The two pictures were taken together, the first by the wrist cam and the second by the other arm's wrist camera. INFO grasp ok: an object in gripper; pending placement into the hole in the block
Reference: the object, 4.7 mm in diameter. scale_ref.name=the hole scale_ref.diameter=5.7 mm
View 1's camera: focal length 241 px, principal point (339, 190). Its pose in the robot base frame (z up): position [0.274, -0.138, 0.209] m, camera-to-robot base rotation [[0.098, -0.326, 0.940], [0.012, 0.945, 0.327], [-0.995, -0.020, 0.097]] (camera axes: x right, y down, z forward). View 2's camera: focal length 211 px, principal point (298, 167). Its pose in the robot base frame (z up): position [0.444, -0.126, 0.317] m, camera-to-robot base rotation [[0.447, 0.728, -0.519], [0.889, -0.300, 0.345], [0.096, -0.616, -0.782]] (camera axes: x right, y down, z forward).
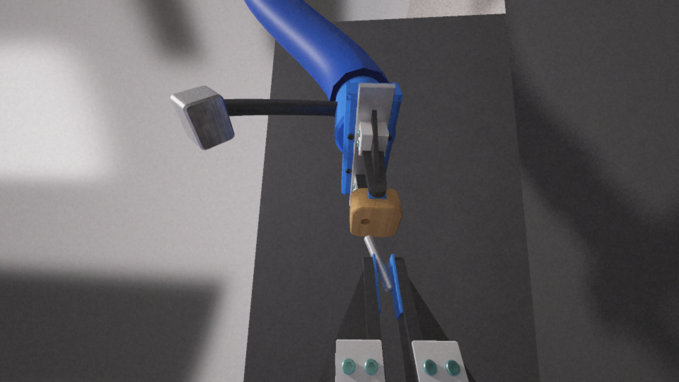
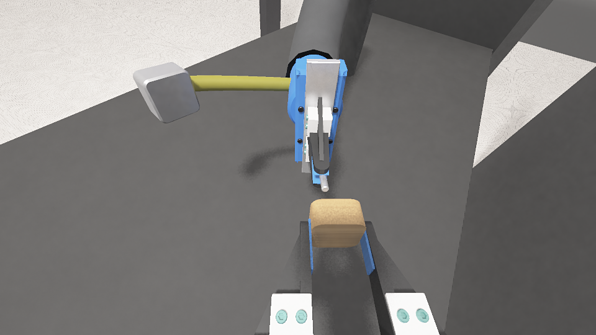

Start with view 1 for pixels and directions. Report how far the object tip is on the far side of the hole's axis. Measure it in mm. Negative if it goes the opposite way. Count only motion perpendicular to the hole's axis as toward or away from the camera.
-2.2
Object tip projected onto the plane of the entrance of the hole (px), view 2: (327, 206)
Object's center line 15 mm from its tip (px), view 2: (322, 176)
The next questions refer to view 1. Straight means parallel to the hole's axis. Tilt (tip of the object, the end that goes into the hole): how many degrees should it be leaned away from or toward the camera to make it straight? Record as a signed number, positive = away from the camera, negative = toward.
3°
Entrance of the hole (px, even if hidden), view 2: (331, 206)
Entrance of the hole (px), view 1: (365, 221)
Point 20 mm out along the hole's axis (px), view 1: (368, 251)
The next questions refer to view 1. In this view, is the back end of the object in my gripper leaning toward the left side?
No
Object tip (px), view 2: (325, 189)
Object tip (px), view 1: (367, 237)
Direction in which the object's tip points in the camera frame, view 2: [0.01, 0.51, -0.86]
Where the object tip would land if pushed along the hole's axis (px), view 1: (365, 219)
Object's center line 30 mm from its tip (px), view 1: (389, 289)
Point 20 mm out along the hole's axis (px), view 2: (327, 180)
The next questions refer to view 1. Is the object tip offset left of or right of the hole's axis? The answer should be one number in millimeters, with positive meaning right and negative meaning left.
+0.3
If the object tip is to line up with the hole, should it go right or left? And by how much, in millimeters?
Left, 0.3 mm
